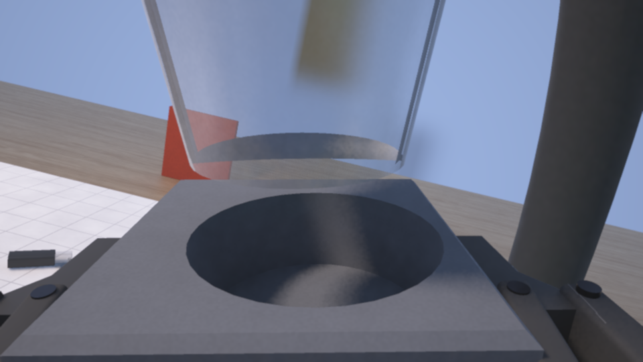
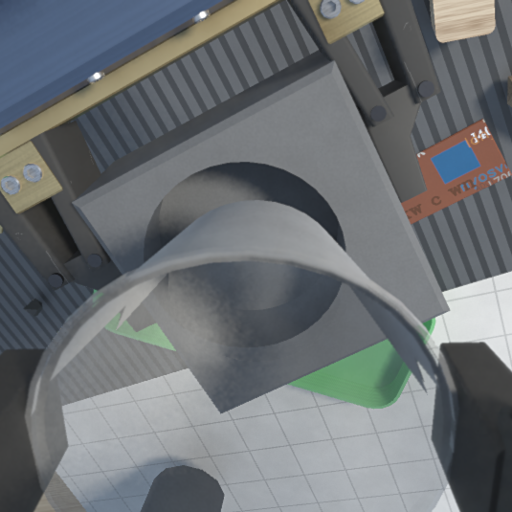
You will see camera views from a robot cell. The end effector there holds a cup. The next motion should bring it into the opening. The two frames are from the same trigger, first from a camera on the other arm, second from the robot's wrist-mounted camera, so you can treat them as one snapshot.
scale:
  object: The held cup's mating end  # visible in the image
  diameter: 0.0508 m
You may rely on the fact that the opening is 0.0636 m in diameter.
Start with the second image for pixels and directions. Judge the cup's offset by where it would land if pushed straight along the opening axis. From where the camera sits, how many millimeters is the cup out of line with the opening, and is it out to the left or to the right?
3.8 mm, to the right

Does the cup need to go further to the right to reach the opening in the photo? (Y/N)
N

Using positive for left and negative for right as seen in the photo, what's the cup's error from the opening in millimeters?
-3.8 mm

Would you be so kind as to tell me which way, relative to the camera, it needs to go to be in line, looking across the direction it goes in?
Away from the camera

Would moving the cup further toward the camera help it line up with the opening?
No

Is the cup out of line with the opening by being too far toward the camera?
Yes
